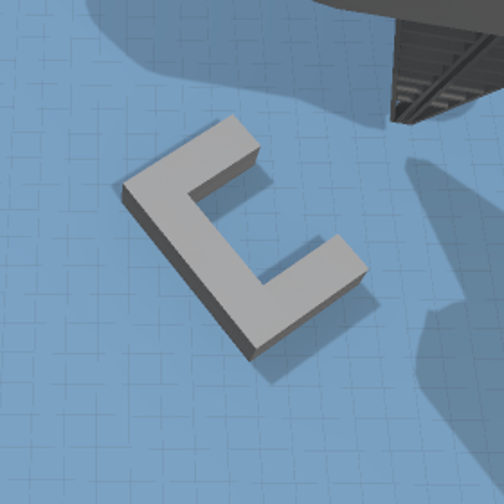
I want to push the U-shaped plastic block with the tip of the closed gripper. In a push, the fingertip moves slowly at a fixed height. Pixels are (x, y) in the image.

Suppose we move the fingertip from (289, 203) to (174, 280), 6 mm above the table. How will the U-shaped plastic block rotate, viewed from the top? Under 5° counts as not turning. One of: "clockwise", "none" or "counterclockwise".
none
